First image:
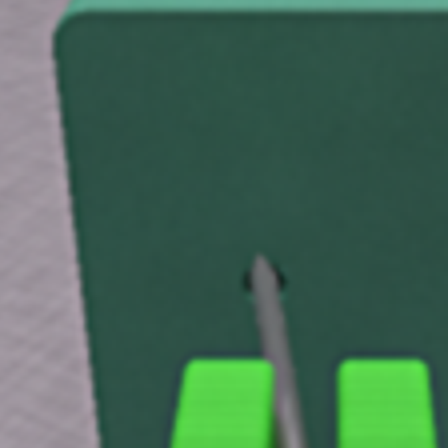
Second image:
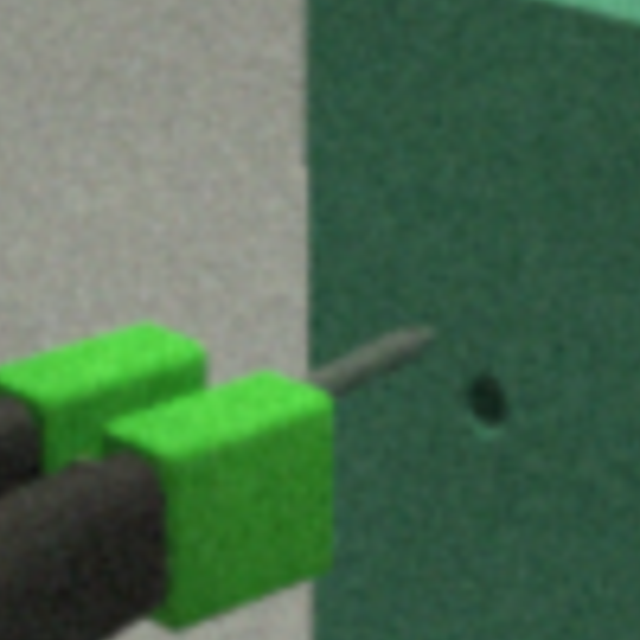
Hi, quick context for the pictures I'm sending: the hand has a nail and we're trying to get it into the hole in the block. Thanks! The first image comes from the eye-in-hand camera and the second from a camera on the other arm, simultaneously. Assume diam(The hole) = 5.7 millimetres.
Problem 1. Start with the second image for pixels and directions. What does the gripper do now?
Swing the nail's tail end 5° toward the top of the picture and 7° to the far side, pivoting on its tip. Shift the nail 8.4 mm toward the bottom of the picture and 4.4 mm to the far side. Then push it straight in.
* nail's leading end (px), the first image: [259, 255]
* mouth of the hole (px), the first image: [265, 284]
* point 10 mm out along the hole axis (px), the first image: [261, 326]
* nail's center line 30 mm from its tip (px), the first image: [284, 404]
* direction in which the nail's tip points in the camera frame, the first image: [-0.15, -0.45, 0.88]
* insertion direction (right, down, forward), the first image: [0.00, -0.44, 0.90]
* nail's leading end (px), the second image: [435, 332]
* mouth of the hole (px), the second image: [483, 403]
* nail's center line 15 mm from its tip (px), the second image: [342, 377]
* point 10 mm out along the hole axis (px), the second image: [413, 429]
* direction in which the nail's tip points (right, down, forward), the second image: [0.59, -0.37, 0.72]
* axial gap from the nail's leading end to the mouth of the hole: 6.8 mm
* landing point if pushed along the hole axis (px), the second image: [483, 316]
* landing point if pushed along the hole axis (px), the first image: [262, 229]
